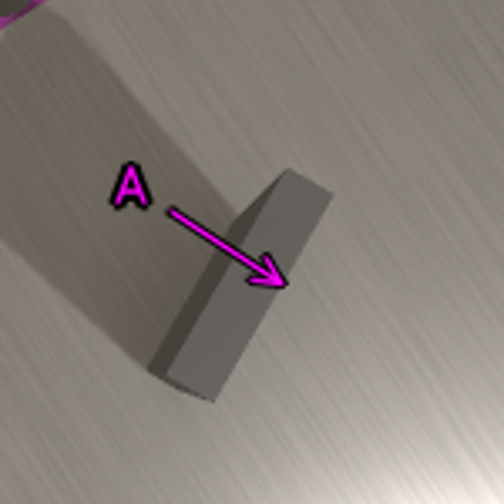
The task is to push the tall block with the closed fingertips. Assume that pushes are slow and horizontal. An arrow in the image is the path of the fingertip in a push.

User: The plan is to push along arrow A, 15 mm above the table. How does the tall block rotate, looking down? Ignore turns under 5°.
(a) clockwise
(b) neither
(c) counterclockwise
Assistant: a
